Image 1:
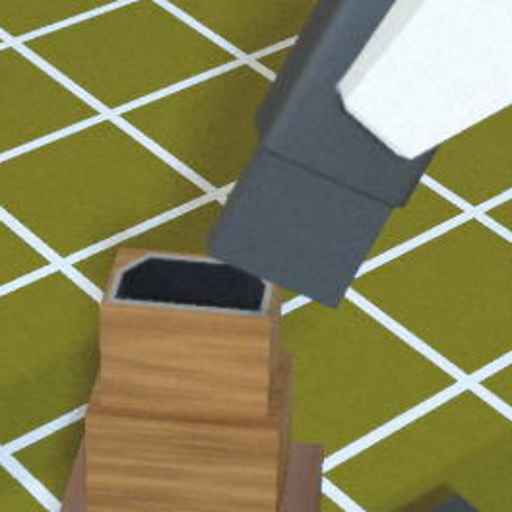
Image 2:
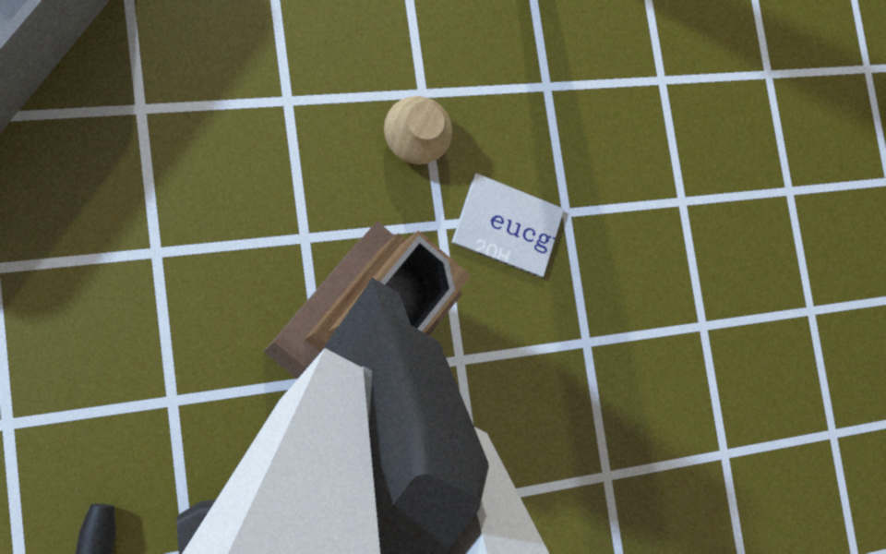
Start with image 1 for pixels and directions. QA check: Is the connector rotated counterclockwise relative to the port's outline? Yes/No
Yes

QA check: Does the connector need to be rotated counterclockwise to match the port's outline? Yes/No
No

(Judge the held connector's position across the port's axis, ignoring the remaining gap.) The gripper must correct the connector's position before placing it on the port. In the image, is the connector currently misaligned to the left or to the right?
To the right

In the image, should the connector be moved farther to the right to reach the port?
No

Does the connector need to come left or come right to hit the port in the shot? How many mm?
Left, 10.9 mm

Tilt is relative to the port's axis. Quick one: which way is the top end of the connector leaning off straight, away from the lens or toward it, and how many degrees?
Away from the lens, 14°

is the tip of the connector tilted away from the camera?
no

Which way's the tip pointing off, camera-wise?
Toward the camera.

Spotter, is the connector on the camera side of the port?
Yes

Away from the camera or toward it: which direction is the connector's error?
Toward the camera.

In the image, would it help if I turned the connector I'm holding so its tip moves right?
Yes

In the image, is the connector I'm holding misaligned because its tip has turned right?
No
